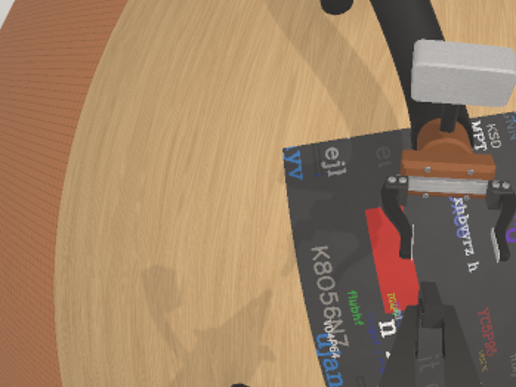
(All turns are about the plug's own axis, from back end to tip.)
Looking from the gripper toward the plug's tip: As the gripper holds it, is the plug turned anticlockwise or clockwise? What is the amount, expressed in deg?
clockwise, 9.9°
